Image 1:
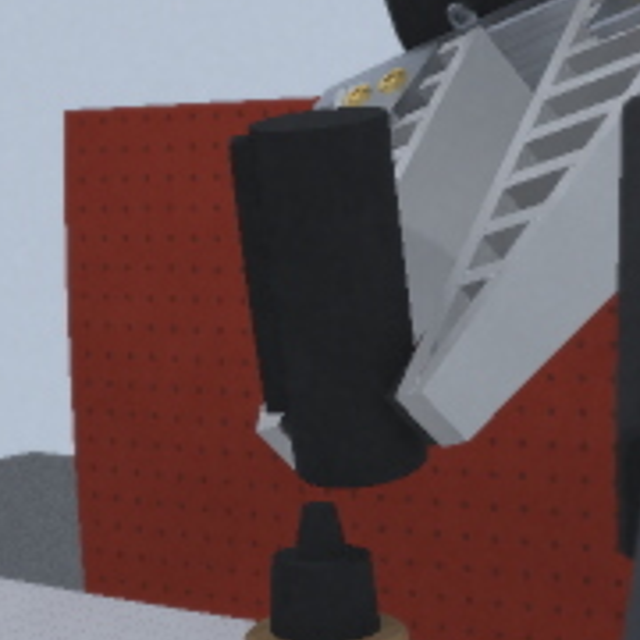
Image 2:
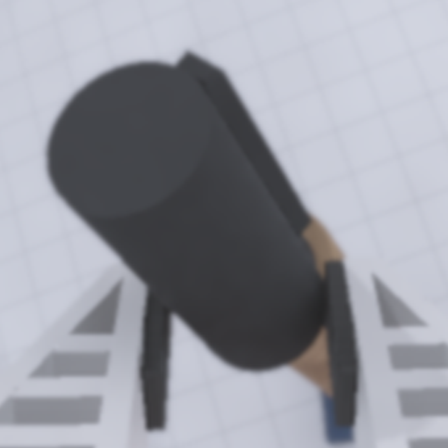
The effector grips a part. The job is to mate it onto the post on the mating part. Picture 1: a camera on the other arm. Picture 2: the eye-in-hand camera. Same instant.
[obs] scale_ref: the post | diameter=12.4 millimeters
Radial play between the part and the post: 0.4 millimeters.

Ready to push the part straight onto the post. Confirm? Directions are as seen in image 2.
No. Swing the part's upper end 4° right and 11° down in the image, pivoting on its leading end. Shift the part 3.2 mm left and 9.2 mm up in the image. Then push it straight on.
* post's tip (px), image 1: [318, 504]
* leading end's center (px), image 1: [362, 464]
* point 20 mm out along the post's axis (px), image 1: [311, 322]
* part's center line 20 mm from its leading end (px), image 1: [339, 296]
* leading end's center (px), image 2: [264, 309]
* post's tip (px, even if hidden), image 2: [243, 240]
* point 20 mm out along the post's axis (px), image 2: [195, 191]
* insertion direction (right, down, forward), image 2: [0.24, 0.21, 0.95]
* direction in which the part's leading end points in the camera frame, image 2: [0.31, 0.39, 0.87]
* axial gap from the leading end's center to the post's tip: 2.8 mm
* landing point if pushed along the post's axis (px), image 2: [269, 314]
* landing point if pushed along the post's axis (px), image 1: [363, 488]
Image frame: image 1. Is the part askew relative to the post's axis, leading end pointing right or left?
right
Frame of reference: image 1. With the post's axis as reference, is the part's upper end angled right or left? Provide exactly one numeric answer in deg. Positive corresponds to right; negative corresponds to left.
-6
